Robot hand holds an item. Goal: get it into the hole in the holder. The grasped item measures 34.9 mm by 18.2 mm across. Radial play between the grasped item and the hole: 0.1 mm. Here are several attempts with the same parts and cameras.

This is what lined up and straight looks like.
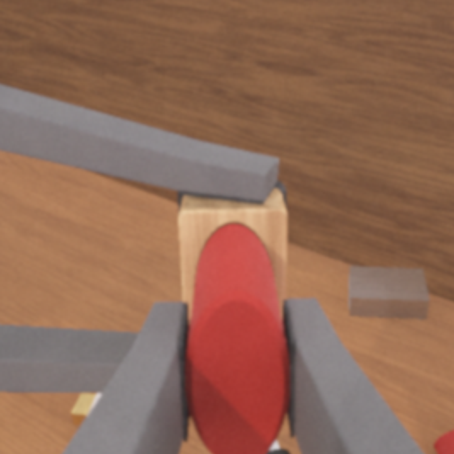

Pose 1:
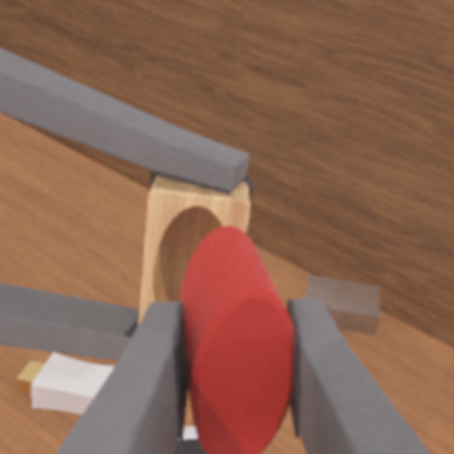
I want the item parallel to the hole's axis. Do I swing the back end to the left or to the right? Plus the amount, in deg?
Left, 6.3°

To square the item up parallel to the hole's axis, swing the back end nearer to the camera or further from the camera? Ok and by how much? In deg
Further, 1.4°

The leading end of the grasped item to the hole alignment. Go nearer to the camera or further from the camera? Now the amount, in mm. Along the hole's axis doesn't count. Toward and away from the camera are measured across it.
Nearer, 0.1 mm

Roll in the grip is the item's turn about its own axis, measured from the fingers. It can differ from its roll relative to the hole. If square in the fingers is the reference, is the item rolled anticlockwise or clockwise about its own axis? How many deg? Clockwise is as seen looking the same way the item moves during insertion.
Clockwise, 8.5°
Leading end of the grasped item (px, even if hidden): x=220, y=298
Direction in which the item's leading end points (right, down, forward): [-0.16, -0.37, 0.91]
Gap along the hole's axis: 12.6 mm

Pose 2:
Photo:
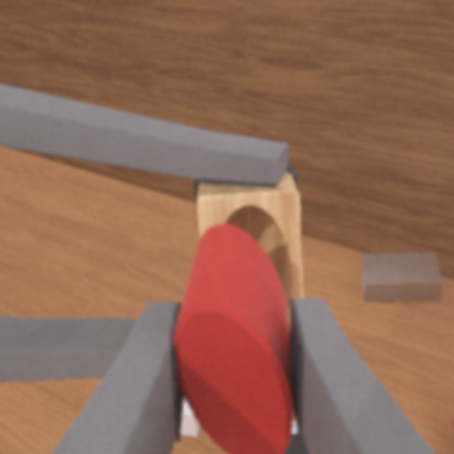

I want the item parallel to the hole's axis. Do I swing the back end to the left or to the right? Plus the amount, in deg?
Right, 3.5°

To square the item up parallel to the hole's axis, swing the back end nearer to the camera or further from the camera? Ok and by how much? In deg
Nearer, 2.6°

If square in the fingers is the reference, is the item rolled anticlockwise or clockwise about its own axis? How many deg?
Anticlockwise, 18.7°
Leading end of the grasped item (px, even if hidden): x=242, y=292
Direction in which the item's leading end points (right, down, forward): [0.01, -0.43, 0.90]
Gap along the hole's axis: 9.9 mm
